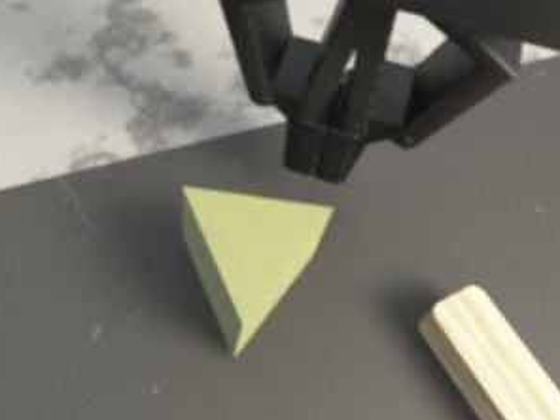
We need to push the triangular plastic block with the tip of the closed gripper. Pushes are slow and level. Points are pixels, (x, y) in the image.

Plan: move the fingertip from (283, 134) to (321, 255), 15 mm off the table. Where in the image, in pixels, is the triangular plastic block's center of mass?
(247, 260)

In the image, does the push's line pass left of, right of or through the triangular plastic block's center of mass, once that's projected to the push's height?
Right of it

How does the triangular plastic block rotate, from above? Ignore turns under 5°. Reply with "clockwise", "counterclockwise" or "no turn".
clockwise
